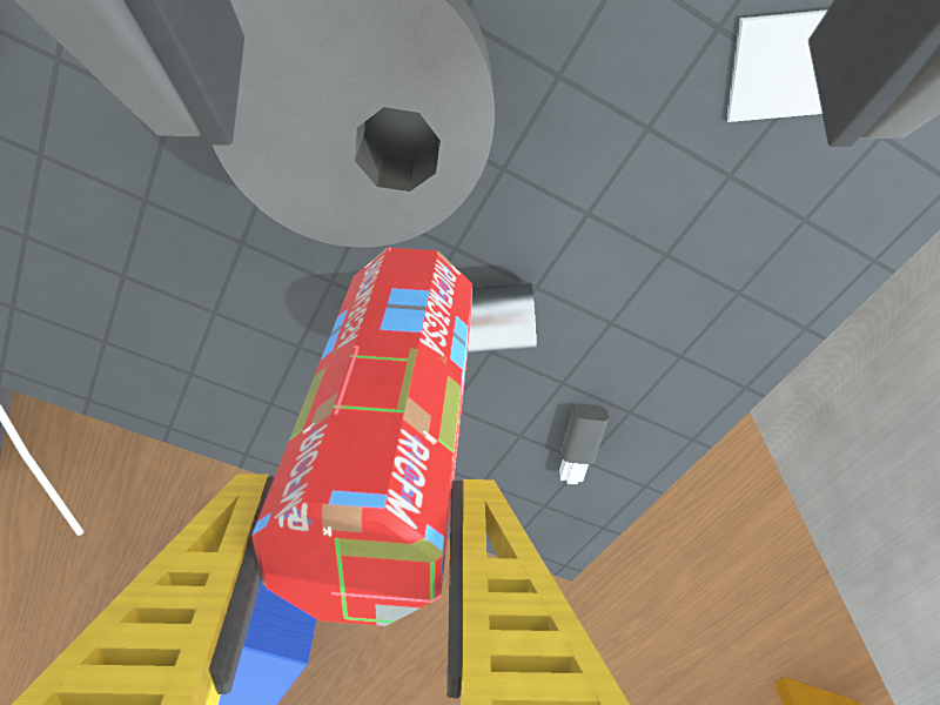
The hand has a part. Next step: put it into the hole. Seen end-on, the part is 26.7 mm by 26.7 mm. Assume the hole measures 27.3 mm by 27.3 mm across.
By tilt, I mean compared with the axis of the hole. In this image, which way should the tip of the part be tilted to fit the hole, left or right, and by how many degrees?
Left, 4 degrees

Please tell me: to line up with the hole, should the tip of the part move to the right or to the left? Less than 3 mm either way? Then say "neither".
Left

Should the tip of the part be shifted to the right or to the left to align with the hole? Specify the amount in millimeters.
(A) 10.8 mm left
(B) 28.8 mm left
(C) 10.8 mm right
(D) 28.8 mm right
A

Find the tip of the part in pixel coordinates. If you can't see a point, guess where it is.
[413, 298]

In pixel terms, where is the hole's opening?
[397, 150]

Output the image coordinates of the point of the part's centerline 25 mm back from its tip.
[397, 364]

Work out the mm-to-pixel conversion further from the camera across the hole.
2.9

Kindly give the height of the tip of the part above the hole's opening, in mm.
87.4

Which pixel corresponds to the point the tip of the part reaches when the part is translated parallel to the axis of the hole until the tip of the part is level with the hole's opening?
[429, 156]

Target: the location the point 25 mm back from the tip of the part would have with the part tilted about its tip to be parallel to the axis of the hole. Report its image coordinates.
[406, 365]
